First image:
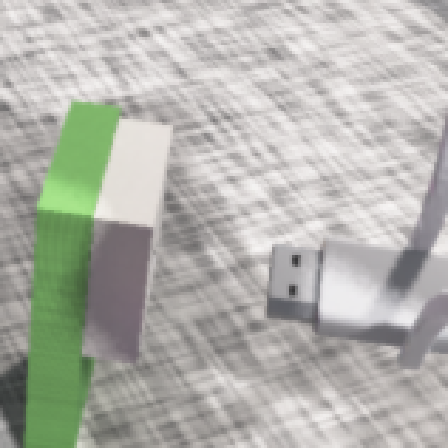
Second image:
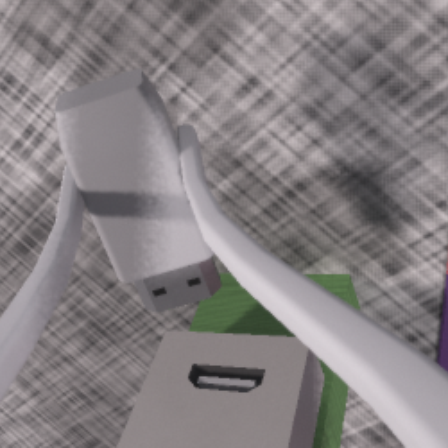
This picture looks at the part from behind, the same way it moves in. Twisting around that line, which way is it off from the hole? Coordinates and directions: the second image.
Counterclockwise.
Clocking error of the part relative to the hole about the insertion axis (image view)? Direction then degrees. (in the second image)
CCW 23 deg
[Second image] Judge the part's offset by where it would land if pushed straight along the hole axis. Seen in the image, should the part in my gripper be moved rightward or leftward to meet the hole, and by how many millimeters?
Rightward, 1 mm
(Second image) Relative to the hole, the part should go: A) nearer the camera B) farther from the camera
B
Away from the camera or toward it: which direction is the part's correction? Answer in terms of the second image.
Away from the camera.
